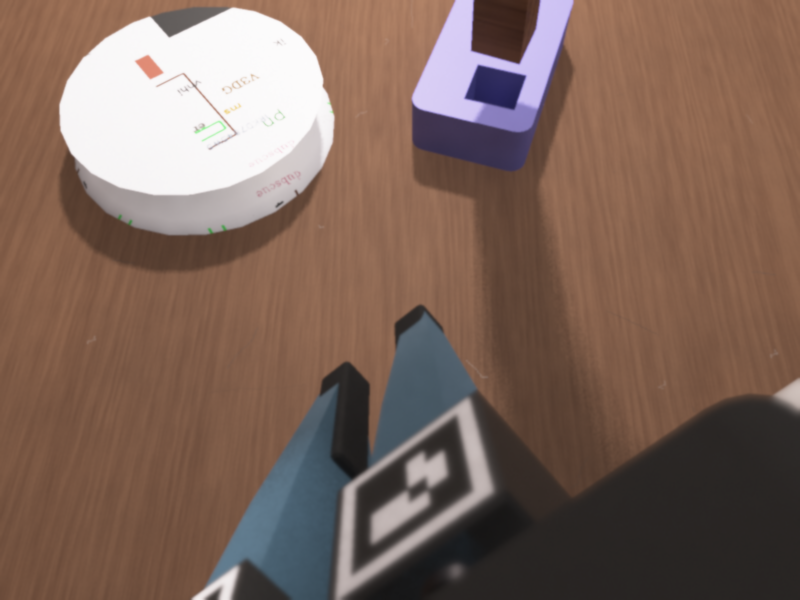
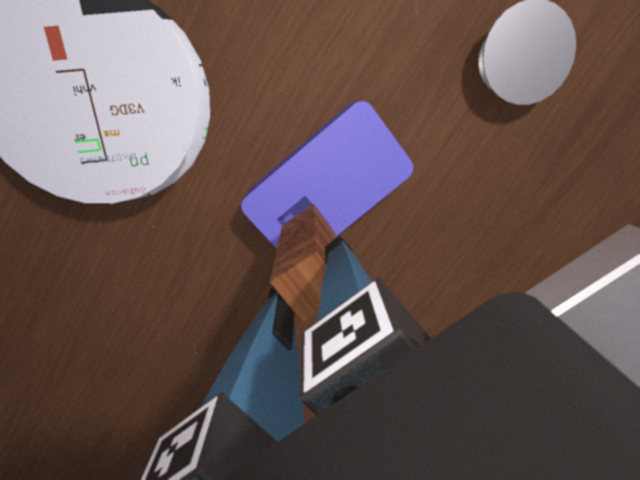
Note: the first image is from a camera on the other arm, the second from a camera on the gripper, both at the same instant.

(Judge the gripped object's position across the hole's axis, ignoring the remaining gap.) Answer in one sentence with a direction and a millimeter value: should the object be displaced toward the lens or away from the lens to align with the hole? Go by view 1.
It should be displaced 2.1 mm toward the lens.

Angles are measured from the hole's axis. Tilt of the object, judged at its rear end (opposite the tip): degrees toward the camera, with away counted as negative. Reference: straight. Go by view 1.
4°

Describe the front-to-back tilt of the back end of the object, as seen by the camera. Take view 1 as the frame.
Leaning toward the camera

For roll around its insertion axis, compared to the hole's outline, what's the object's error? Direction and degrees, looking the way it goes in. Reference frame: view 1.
Clockwise 5°

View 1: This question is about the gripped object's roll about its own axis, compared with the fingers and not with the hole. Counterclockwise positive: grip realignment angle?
+5°

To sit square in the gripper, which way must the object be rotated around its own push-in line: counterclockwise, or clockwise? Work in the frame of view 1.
It must be rotated counterclockwise, by 5 degrees.
